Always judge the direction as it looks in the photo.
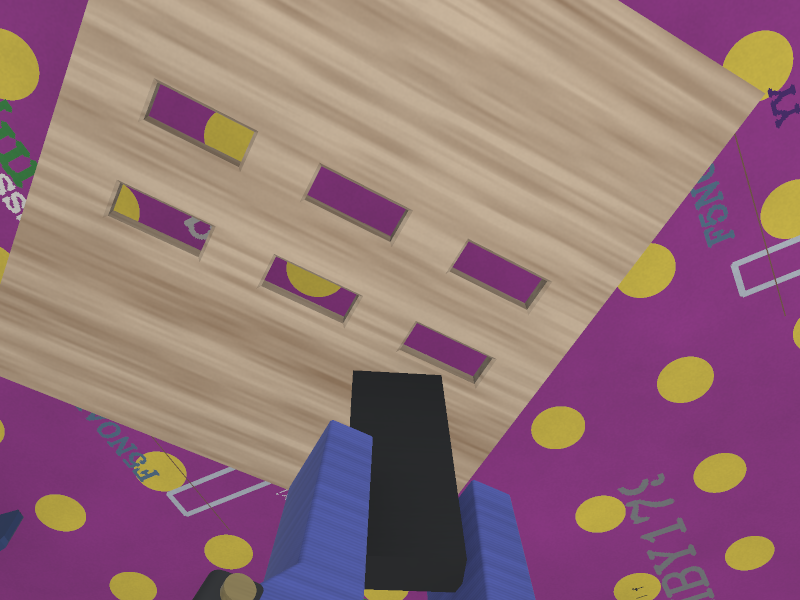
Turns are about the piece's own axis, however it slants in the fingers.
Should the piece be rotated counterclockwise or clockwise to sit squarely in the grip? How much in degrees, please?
23° clockwise
